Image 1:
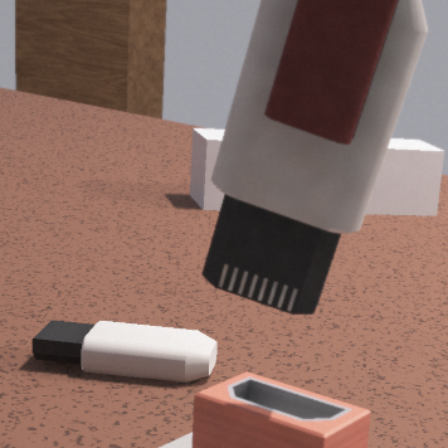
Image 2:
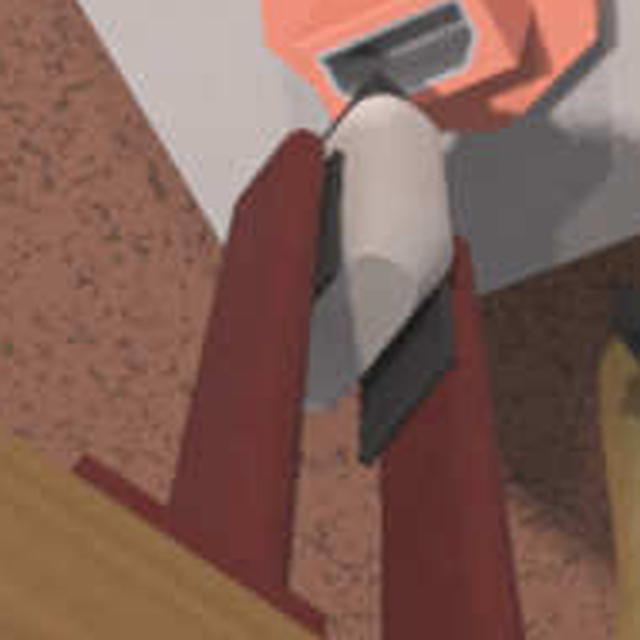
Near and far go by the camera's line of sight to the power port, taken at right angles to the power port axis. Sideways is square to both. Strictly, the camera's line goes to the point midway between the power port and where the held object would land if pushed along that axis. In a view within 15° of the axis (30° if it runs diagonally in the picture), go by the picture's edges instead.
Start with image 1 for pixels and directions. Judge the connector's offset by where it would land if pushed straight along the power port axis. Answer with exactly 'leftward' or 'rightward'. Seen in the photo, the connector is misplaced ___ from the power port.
leftward
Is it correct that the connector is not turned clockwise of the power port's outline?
Yes
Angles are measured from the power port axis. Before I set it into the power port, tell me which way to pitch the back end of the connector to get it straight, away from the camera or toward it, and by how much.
Away from the camera by 5°
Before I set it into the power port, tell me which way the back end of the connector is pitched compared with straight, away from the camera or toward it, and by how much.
Toward the camera by 5°
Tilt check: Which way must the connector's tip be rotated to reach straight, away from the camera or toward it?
The tip must be rotated 5° toward the camera.
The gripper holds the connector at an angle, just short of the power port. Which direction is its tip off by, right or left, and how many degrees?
Left, 12 degrees
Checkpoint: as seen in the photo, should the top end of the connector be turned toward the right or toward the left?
left
